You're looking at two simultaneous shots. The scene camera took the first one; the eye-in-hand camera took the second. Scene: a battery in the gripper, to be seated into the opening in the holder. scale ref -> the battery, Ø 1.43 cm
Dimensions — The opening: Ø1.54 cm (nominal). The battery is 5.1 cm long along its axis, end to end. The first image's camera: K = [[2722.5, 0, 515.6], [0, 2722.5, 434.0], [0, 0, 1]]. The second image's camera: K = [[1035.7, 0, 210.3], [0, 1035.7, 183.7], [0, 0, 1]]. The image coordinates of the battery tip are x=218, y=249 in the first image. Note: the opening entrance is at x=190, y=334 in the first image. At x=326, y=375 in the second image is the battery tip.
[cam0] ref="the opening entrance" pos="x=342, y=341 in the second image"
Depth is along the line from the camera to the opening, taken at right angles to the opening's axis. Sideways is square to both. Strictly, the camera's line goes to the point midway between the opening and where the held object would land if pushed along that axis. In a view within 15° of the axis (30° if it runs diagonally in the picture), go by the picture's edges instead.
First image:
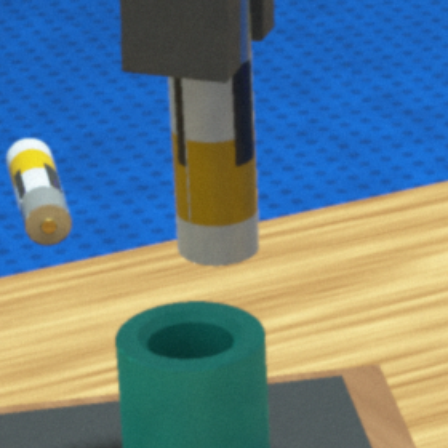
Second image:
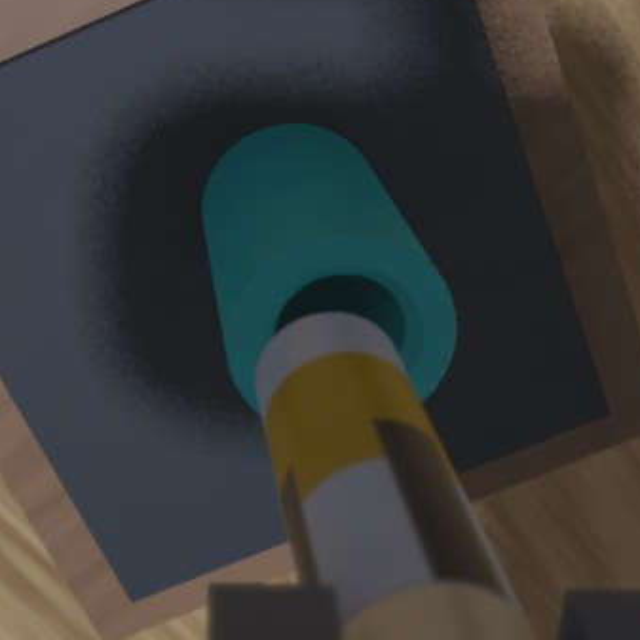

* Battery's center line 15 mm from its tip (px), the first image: x=215, y=171
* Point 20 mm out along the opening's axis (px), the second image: x=383, y=444
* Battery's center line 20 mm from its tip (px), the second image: x=371, y=505
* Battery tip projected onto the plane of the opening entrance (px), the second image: x=303, y=305
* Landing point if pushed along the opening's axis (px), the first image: x=222, y=324
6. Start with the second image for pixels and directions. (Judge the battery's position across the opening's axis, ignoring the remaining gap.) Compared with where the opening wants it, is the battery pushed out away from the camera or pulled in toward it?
Pulled in
